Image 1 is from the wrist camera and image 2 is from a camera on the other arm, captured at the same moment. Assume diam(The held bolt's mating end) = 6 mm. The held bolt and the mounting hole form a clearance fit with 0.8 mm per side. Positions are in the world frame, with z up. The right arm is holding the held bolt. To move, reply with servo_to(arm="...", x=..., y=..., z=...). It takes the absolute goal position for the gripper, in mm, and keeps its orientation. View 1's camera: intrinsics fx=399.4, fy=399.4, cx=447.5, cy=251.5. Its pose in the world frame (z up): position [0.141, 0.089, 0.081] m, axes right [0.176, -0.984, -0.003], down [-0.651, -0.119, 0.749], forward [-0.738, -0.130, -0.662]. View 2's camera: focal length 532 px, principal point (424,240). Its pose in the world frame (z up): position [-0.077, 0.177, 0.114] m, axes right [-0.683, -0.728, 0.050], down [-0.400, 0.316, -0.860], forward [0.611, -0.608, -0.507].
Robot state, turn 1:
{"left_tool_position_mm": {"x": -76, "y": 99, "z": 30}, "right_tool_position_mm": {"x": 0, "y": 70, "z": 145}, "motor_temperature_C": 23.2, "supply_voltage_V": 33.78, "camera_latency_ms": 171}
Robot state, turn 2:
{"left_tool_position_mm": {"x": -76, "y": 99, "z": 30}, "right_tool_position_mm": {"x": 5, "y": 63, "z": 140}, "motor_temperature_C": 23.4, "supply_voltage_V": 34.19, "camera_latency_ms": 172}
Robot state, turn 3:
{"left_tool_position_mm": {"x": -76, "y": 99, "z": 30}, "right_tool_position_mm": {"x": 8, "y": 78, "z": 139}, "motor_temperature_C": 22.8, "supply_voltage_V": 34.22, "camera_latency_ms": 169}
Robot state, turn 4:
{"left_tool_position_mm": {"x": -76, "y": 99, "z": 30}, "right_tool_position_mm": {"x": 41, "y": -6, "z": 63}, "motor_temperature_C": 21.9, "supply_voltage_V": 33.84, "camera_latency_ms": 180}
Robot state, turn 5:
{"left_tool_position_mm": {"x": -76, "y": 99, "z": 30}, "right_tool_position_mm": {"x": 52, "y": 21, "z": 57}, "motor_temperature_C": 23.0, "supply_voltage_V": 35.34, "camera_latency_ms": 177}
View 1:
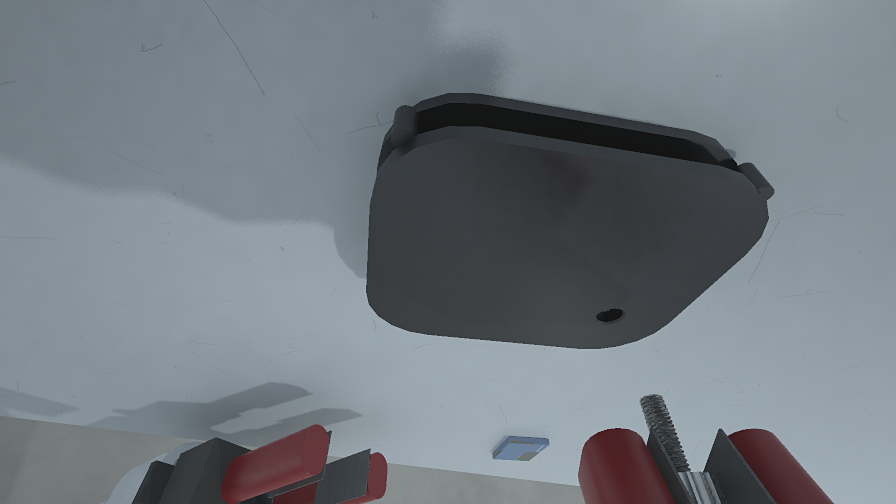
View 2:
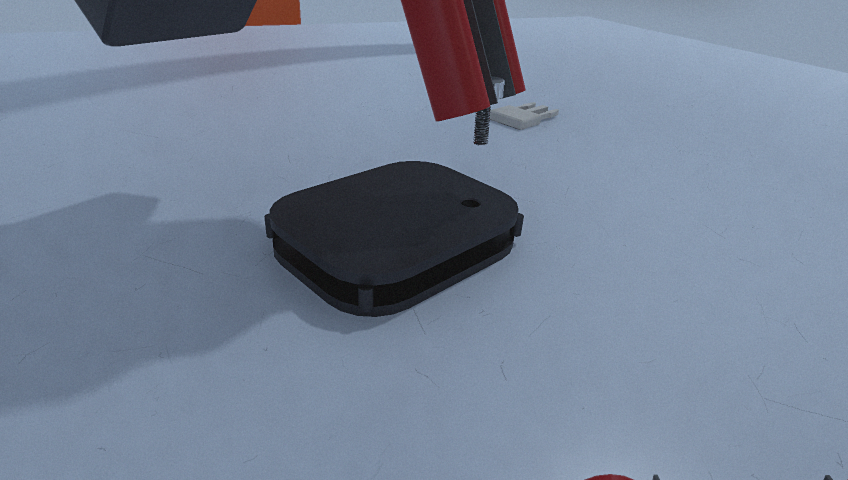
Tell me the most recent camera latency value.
177 ms

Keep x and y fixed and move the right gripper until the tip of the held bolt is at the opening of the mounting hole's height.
servo_to(arm="right", x=52, y=21, z=32)

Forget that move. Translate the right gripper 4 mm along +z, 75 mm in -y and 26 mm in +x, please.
servo_to(arm="right", x=78, y=-54, z=61)

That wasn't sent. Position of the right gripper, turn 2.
{"x": 5, "y": 63, "z": 140}
